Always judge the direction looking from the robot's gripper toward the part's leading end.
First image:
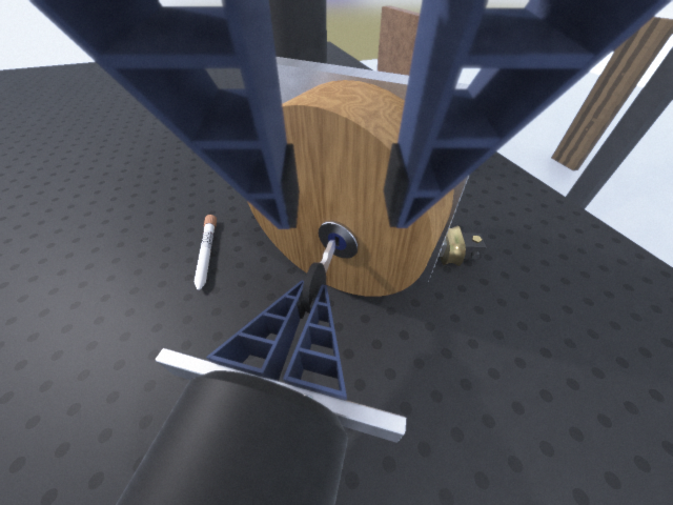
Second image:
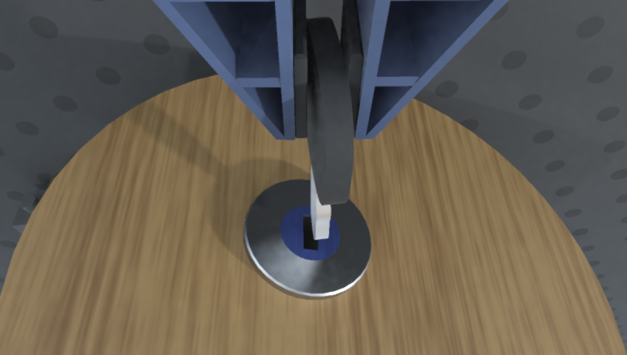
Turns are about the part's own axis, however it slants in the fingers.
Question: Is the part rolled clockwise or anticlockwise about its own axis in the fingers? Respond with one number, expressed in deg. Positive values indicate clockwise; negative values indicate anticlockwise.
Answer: -7

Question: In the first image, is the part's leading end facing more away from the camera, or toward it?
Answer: Away

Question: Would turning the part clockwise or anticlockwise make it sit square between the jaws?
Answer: Clockwise
